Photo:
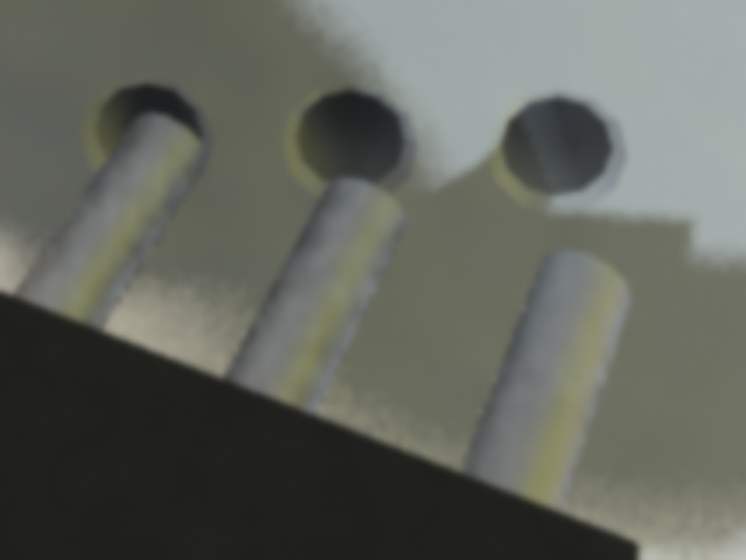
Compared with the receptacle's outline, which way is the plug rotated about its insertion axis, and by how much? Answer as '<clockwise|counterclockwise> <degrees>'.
clockwise 2
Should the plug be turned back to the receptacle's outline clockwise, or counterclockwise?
counterclockwise
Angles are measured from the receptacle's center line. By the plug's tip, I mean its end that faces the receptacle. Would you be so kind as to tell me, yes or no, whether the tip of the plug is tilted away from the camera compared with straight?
No
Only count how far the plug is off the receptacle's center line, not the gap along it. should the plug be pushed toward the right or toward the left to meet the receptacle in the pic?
toward the left
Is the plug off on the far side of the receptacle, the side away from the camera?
No
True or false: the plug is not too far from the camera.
True
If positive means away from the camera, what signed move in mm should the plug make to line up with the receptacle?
+0.8 mm
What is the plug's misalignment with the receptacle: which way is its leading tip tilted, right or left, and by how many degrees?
Right, 20 degrees
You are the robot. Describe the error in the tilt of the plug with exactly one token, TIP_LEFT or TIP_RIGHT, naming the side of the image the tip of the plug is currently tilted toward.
TIP_RIGHT
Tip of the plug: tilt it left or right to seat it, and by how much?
Left by 20°
